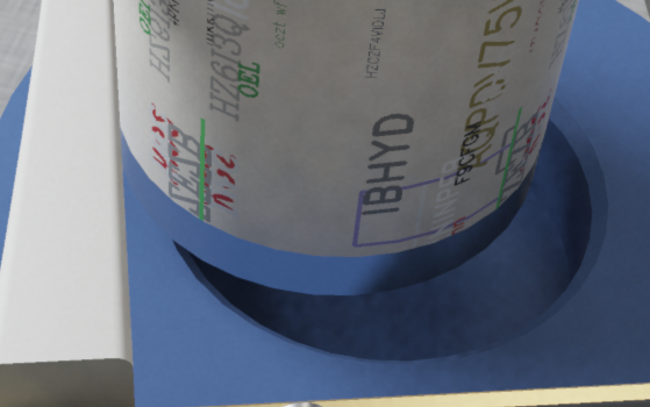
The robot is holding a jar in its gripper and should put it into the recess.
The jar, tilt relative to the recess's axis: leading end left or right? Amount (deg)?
0°
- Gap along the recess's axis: 6 mm
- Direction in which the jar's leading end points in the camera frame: [-0.03, 0.59, 0.81]

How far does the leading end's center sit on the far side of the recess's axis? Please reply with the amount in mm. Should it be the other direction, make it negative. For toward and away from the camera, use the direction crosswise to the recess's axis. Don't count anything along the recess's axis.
+2
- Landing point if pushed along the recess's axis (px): (323, 166)

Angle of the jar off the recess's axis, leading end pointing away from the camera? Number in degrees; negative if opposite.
0
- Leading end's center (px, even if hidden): (325, 140)
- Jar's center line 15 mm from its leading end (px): (333, 66)
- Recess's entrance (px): (383, 182)
